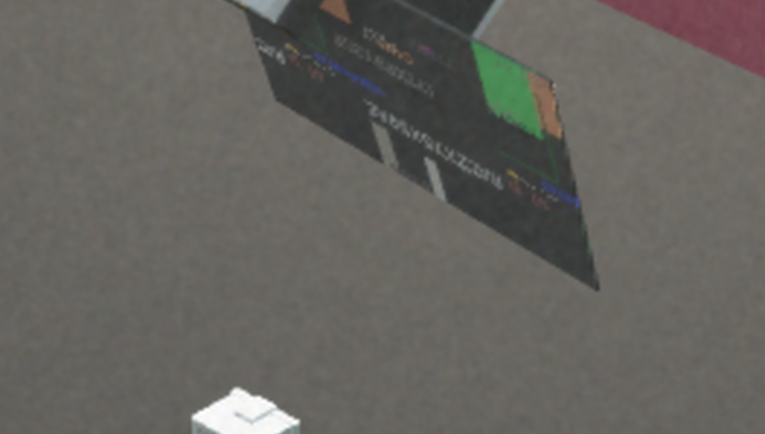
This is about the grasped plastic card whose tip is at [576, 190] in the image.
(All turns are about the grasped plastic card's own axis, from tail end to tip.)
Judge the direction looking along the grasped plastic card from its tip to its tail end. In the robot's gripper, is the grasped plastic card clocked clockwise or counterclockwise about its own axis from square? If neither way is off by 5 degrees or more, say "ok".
Clockwise
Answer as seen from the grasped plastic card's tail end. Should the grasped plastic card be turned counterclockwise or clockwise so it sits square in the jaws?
Clockwise
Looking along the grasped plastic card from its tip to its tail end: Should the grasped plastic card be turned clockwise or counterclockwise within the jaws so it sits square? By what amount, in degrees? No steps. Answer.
Counterclockwise, 23 degrees
